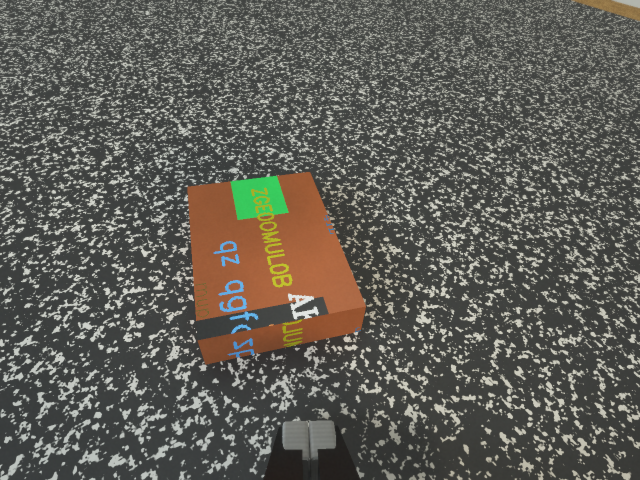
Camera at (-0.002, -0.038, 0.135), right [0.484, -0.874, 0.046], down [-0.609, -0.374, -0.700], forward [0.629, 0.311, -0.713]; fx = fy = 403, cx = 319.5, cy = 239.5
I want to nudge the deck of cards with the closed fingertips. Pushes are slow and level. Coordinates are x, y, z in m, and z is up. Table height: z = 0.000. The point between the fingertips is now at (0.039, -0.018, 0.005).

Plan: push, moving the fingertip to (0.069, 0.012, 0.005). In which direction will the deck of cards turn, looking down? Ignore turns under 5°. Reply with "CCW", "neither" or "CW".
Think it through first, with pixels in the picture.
The push goes from (308, 431) to (280, 318).
In the picture, it goes mostly up.
The center of mass is at (266, 252). Projected to the push's height, it's at (266, 257).
The push's line passes through the center of mass.
Pushing up, through the center of mass, slides it with almost no turn.
Answer: neither

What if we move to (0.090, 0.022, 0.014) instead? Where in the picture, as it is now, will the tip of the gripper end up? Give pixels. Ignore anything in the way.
(286, 257)
